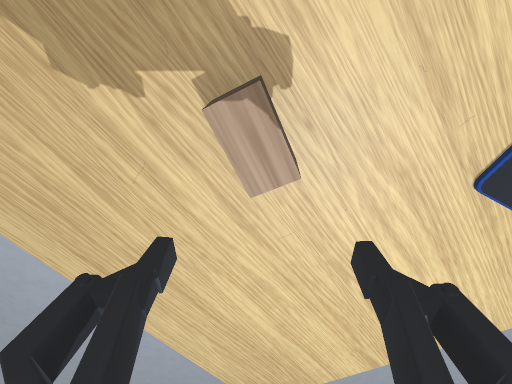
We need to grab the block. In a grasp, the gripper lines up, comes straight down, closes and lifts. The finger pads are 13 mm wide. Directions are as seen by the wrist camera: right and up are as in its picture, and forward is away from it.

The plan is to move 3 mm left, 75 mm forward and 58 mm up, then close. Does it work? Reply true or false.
false

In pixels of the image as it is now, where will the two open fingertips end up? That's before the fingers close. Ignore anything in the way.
[203, 146] and [309, 147]

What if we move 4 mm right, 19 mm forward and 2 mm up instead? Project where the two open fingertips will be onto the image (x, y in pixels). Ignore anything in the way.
[194, 235] and [346, 238]

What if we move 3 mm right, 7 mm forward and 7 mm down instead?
[187, 259] and [354, 263]
